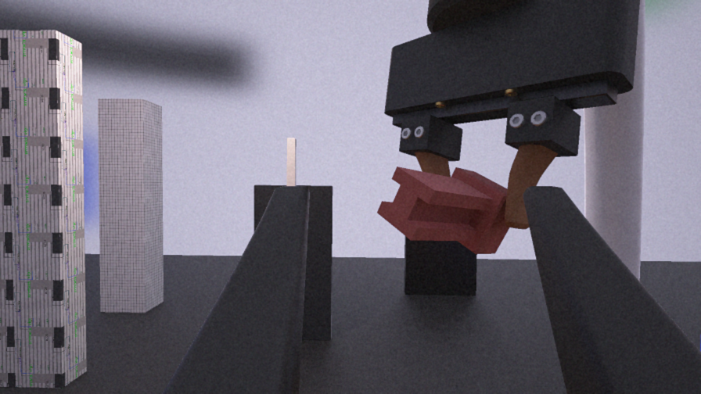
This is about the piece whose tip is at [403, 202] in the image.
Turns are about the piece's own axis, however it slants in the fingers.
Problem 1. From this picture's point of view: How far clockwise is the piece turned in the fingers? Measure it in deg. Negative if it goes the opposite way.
26

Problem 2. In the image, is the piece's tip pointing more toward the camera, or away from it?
toward
